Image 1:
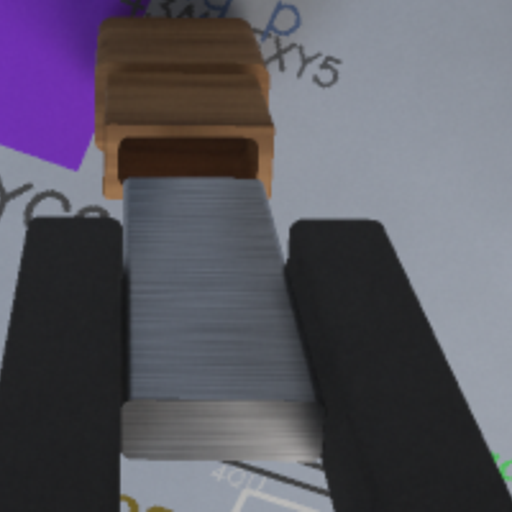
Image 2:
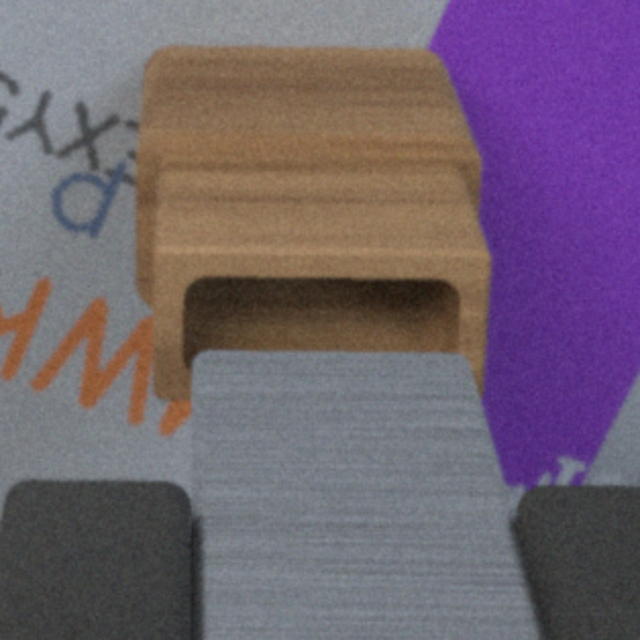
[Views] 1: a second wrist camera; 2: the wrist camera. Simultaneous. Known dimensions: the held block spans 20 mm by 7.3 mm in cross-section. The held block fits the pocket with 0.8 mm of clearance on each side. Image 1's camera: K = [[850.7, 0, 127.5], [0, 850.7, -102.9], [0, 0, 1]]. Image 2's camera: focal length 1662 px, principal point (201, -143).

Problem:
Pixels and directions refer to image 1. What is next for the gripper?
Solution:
It's lined up and straight, so guide it straight in.
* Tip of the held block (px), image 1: (193, 200)
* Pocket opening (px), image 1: (188, 163)
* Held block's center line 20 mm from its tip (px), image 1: (205, 297)
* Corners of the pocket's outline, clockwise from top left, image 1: (118, 136), (259, 137), (257, 189), (117, 188)
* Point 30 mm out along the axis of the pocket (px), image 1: (205, 298)
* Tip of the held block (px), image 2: (330, 396)
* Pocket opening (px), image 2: (320, 328)
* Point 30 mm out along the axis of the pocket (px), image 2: (355, 588)
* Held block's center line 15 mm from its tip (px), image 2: (348, 529)
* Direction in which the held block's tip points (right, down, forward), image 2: [0.00, -0.25, 0.97]
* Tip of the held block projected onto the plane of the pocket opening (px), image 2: (320, 326)
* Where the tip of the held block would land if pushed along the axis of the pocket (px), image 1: (188, 164)
